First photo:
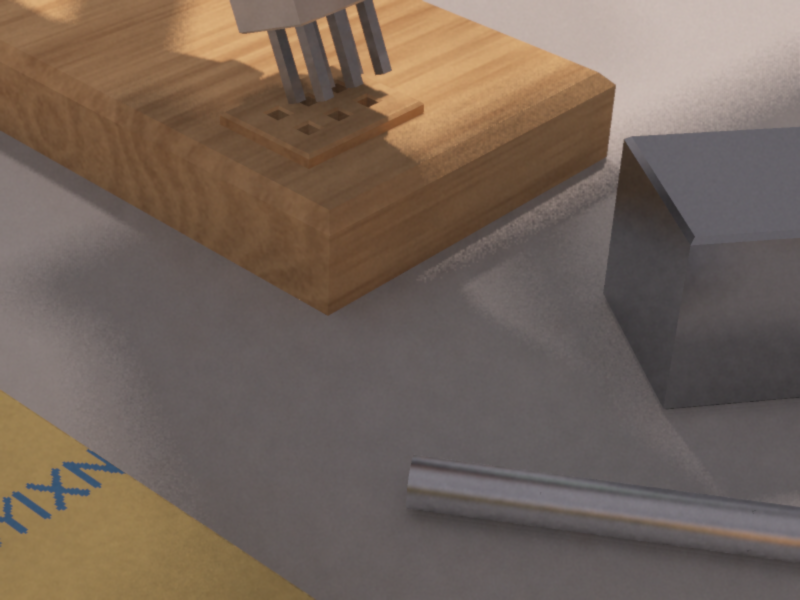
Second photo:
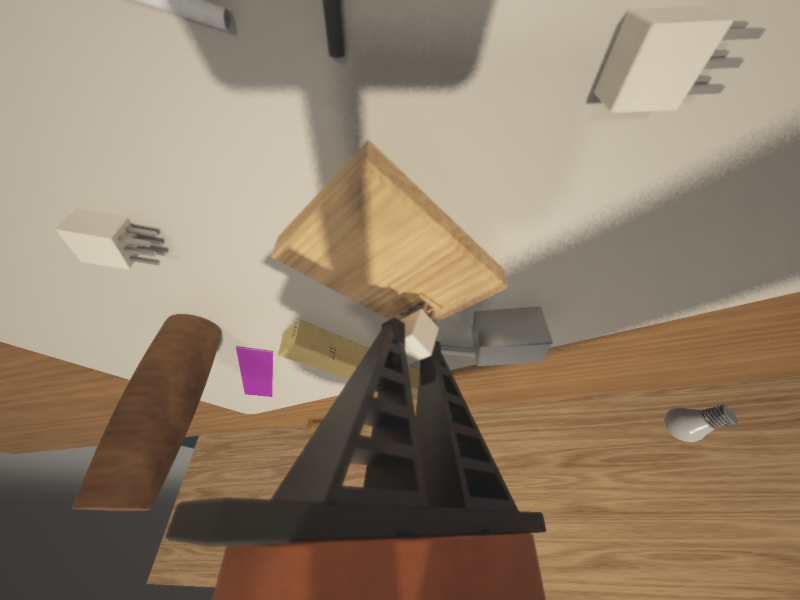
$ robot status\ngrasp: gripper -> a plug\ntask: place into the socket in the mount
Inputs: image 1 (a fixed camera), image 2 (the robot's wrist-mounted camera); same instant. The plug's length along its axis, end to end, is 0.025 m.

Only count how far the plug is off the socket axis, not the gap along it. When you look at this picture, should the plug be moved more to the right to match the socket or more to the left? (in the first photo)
left

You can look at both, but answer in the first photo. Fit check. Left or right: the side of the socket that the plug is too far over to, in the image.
Right

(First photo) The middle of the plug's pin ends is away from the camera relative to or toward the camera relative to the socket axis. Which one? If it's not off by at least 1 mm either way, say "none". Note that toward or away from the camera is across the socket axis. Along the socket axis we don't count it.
away

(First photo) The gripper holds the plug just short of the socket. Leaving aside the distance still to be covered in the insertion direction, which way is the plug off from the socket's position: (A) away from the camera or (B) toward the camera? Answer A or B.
A

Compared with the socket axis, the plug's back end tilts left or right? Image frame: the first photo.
left

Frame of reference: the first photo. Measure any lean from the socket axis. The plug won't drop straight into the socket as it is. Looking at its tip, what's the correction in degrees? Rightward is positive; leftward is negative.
-17.2°

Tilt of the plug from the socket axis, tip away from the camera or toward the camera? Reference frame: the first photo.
toward

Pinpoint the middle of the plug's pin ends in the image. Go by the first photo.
[340, 87]

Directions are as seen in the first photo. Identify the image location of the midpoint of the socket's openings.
[323, 106]

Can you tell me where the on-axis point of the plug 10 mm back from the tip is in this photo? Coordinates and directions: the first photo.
[317, 6]

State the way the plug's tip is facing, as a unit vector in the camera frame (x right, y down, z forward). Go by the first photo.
[0.26, 0.92, 0.29]

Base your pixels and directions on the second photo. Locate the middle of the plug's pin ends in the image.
[420, 312]

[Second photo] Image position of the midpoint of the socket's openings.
[415, 311]

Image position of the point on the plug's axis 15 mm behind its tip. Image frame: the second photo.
[411, 334]

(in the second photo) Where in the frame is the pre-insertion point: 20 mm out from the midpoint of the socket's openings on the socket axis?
[416, 352]

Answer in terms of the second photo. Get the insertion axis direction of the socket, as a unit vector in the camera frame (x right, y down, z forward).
[-0.01, -0.81, 0.59]

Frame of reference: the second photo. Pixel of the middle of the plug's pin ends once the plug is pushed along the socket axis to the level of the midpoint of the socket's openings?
[420, 309]

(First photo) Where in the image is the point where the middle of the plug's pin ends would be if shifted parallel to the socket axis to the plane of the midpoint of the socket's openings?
[340, 98]

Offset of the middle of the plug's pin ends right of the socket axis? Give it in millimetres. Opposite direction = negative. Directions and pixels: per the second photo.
2.3
